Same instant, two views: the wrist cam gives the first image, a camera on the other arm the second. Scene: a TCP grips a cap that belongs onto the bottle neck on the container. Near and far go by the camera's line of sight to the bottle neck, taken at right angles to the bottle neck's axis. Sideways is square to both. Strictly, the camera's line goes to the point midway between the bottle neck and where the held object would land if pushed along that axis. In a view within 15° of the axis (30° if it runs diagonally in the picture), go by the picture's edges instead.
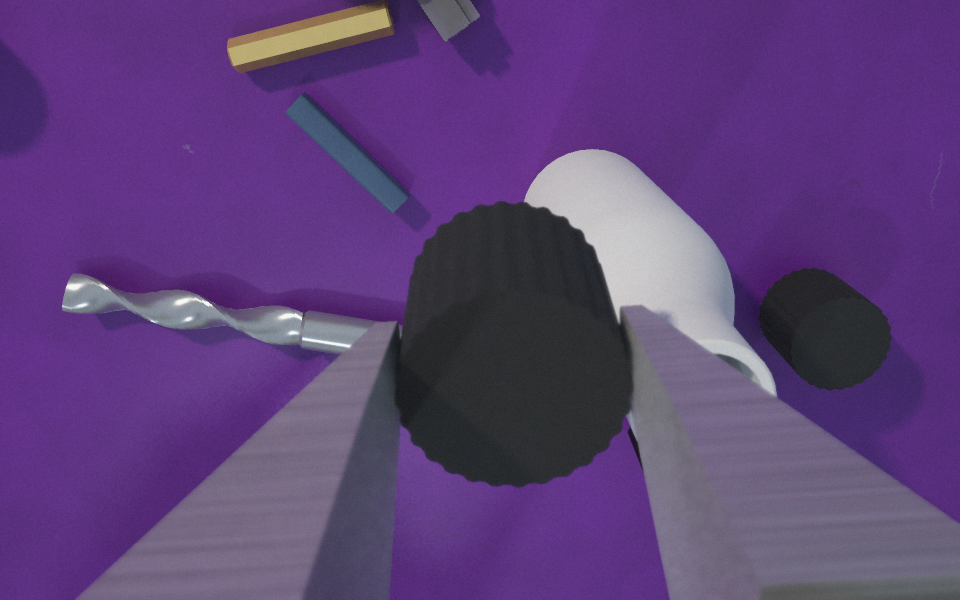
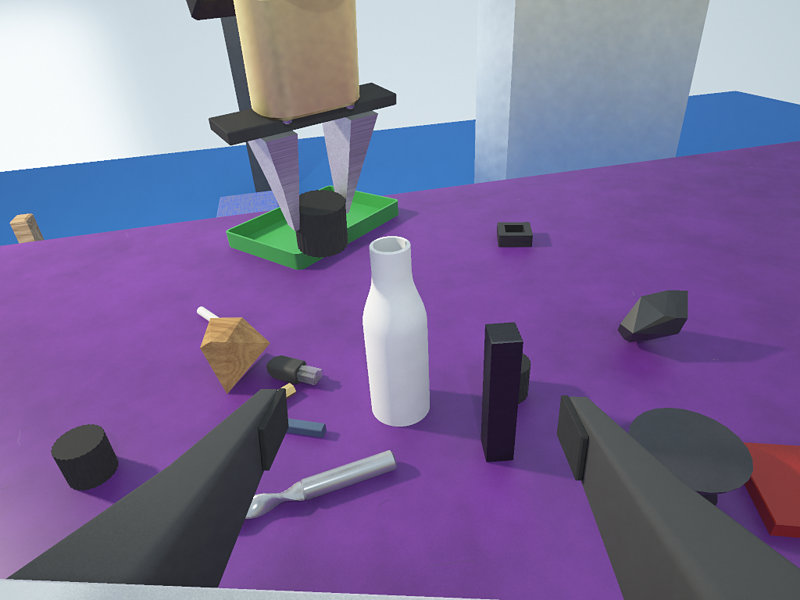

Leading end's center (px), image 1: (506, 291)
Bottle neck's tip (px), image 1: (703, 408)
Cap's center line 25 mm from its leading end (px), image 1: (513, 386)
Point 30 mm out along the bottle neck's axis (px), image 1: (769, 517)
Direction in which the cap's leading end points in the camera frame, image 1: [0.00, -0.48, 0.88]
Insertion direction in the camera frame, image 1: [-0.03, -0.34, 0.94]
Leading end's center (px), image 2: (322, 243)
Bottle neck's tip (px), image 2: (389, 244)
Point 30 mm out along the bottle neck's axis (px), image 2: (386, 195)
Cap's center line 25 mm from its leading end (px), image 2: (319, 205)
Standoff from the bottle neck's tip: 2.3 mm
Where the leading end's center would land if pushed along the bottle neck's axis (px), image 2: (323, 247)
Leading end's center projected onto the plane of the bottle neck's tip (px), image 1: (505, 286)

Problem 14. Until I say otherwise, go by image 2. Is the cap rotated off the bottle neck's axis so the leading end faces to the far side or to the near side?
Far side

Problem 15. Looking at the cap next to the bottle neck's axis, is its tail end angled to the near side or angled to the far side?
Near side

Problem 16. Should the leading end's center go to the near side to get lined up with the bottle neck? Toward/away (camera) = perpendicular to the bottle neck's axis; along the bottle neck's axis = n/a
Yes

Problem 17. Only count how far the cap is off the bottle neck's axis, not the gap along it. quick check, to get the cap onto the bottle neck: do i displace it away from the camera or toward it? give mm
toward the camera, 5.5 mm
